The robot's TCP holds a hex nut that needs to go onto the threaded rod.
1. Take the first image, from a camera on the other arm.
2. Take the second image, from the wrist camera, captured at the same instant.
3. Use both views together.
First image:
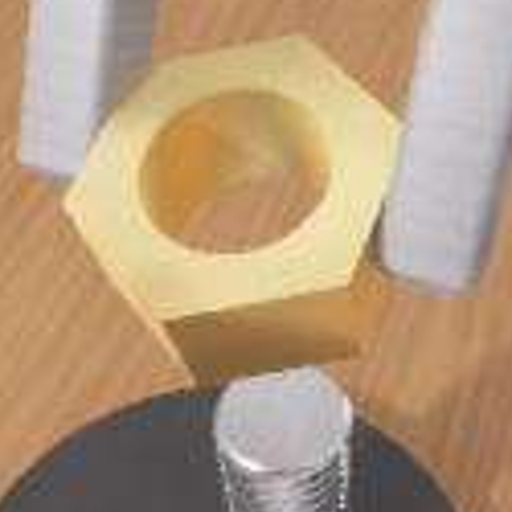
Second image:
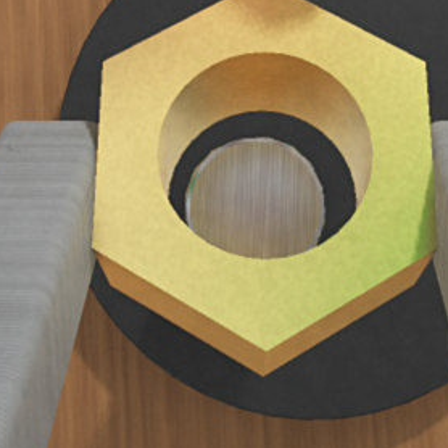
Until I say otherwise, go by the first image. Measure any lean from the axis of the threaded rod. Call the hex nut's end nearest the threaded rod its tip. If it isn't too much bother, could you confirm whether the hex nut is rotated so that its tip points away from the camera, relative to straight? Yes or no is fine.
Yes

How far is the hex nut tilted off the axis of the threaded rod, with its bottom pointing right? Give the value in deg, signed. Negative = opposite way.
7

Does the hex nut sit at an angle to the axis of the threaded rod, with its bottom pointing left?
no

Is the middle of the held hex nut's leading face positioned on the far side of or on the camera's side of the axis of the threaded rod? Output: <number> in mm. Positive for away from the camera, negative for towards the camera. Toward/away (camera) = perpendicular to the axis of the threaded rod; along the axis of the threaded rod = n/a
0.6
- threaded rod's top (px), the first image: (282, 413)
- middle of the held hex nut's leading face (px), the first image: (262, 249)
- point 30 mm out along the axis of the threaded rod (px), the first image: (272, 299)
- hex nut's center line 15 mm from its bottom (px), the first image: (242, 191)
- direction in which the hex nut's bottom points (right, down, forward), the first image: [0.15, 0.46, 0.88]
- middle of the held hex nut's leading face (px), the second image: (262, 199)
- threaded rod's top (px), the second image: (255, 207)
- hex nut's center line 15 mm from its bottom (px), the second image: (264, 165)
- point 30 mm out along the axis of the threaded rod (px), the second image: (255, 201)
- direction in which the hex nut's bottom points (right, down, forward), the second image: [-0.02, 0.44, 0.90]
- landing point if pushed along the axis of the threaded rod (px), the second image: (261, 208)
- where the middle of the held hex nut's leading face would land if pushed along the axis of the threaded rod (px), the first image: (277, 410)
